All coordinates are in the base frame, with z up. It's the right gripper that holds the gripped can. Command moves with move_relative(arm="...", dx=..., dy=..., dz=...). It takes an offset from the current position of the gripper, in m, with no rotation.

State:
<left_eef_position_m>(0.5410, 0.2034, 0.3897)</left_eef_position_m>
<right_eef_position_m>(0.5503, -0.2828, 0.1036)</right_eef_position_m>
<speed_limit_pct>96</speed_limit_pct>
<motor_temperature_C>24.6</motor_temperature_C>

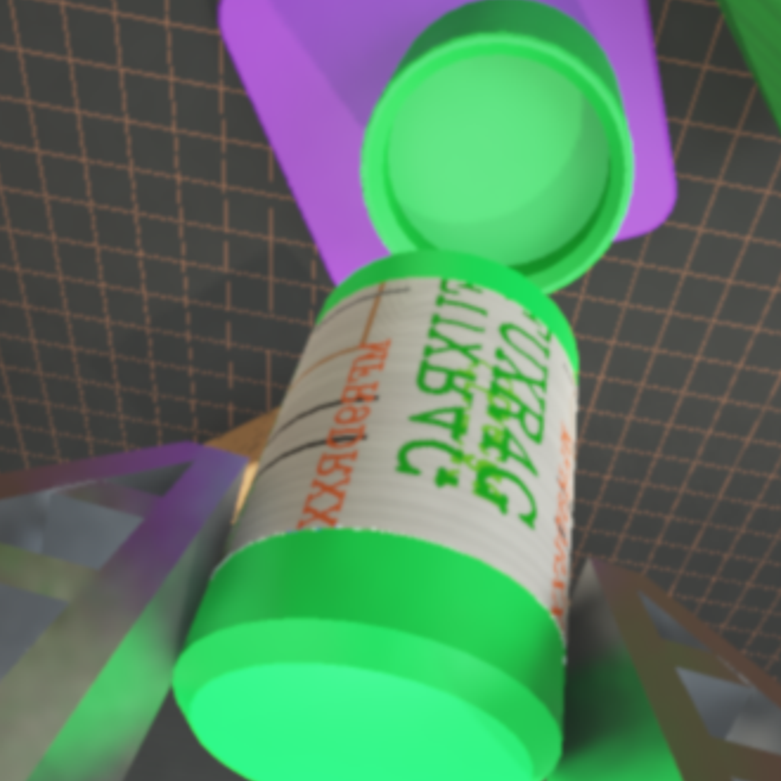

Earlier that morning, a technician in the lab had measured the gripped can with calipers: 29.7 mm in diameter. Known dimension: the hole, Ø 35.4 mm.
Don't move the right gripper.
move_relative(arm="right", dx=0.0000, dy=0.0000, dz=0.0000)
